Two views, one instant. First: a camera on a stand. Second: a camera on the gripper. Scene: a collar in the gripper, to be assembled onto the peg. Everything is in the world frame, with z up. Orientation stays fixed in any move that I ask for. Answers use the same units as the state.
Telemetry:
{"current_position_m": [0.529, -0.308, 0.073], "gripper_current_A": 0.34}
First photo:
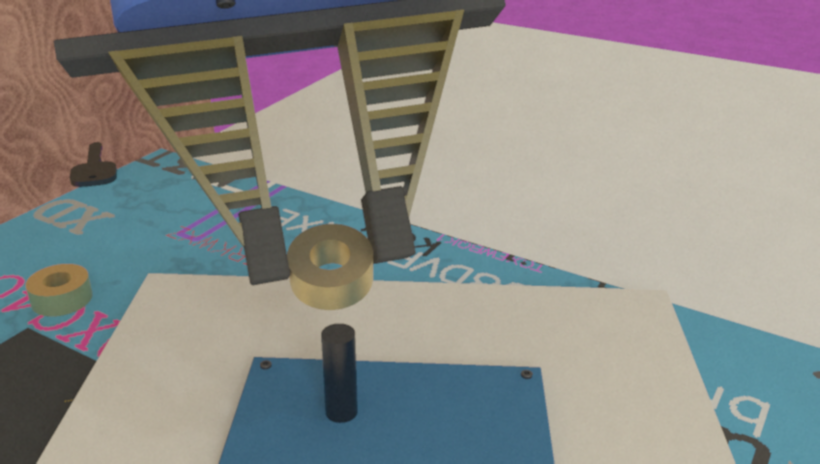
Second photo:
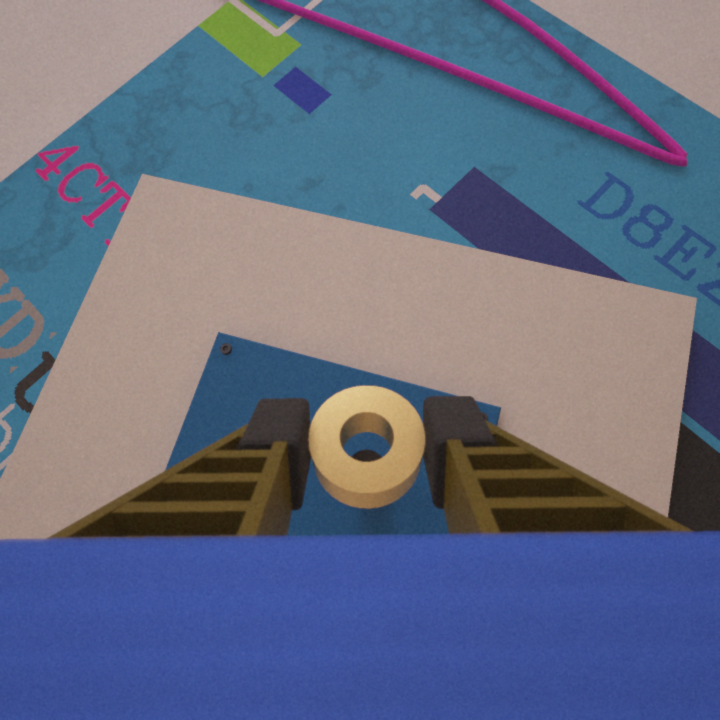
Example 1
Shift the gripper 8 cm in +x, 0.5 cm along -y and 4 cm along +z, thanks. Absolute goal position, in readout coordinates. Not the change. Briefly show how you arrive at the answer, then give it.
Now at [0.529, -0.308, 0.073]
Move by [0.080, -0.005, 0.040]
x: 0.529 + 0.080 = 0.609
y: -0.308 - 0.005 = -0.313
z: 0.073 + 0.040 = 0.113
Answer: [0.609, -0.313, 0.113]
